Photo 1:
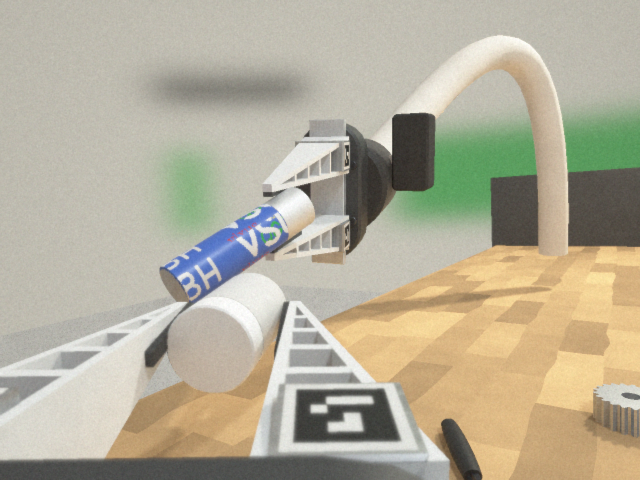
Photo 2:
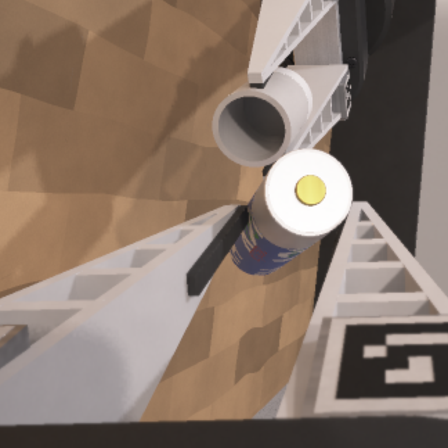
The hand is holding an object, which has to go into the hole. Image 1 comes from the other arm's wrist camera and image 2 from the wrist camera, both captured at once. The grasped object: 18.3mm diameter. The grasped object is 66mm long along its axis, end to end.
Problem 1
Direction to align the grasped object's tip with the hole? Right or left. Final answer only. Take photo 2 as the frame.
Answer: Left

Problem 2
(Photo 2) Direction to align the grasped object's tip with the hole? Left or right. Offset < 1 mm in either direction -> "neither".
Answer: Left

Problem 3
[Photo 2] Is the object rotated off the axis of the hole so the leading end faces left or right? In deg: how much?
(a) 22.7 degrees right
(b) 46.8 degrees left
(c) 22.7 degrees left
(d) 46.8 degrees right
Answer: c

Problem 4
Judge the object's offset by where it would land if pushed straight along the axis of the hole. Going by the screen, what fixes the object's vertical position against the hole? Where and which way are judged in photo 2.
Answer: Bring it higher

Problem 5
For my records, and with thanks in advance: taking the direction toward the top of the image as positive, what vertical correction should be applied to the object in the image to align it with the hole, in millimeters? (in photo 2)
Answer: +32 mm

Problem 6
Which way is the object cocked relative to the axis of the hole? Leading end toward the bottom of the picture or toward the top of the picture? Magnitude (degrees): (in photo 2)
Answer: Down, 34.2 degrees

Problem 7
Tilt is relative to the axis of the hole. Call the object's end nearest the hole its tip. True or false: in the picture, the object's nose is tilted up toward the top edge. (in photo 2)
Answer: False
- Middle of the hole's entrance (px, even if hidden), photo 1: (252, 308)
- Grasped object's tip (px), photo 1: (174, 288)
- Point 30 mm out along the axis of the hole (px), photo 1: (276, 284)
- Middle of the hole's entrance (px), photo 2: (251, 129)
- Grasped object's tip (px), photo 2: (259, 243)
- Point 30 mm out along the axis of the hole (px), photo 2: (218, 164)
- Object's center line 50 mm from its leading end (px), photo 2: (294, 207)
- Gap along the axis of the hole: 10 mm
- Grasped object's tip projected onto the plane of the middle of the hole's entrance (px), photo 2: (267, 229)
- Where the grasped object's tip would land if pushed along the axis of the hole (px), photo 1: (160, 296)
